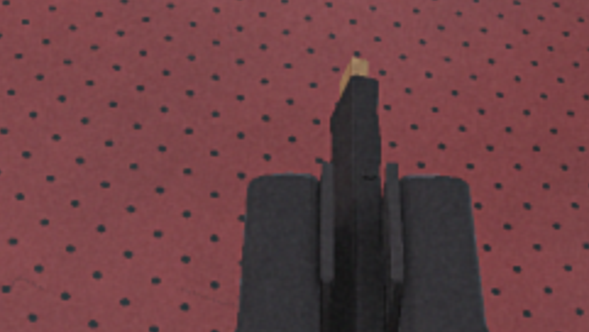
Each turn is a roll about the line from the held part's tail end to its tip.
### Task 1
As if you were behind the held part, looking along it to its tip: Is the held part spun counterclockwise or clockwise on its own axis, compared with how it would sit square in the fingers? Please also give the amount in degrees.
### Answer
Clockwise, 17°
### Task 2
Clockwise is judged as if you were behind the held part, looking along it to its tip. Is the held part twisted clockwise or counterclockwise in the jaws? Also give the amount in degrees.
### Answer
Clockwise, 17°
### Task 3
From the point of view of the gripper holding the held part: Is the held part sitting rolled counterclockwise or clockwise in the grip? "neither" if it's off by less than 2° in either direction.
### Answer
Clockwise
